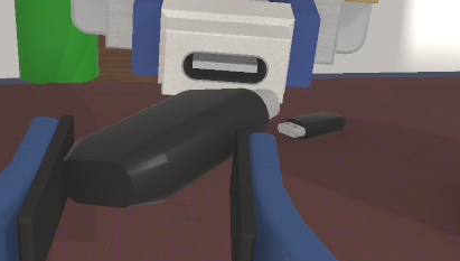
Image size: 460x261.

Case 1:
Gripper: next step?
Swing the gripped cable plug's rear end 33 deg right and 6 deg farther from the camera, pivoting on its tip. Turn it 19 deg clockwise, as seen from its rear end. Shift the gripped cable plug 3.3 mm left and 1.4 mm closer to the camera. Then push it straight in.
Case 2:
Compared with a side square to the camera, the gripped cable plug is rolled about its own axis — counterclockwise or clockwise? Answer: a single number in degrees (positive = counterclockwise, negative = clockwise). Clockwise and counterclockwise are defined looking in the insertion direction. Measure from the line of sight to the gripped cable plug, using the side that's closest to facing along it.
-23
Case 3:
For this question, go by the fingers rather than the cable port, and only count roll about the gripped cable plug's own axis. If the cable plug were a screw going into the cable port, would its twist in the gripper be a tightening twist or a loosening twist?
It would be a loosening twist of 18 degrees.
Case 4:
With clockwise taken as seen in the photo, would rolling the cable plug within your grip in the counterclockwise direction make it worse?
Yes
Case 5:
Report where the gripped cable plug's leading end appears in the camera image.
[241, 103]
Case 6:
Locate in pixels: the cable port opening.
[224, 68]
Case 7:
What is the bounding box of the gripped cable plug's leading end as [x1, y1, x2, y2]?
[205, 88, 280, 117]
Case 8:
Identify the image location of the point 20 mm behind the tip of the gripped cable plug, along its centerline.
[185, 134]
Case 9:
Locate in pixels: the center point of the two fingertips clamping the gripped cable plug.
[153, 152]
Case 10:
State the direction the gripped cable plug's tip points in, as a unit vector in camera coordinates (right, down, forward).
[0.57, -0.36, 0.74]
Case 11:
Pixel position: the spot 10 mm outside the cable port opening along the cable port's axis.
[225, 85]
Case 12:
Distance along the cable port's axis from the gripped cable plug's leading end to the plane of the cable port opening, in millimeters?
16.5 mm
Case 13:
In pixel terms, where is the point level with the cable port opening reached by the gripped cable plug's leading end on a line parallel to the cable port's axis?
[239, 73]
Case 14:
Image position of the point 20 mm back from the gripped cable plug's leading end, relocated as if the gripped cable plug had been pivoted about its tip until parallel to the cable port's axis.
[245, 148]
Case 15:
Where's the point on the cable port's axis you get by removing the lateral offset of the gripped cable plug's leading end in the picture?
[225, 98]
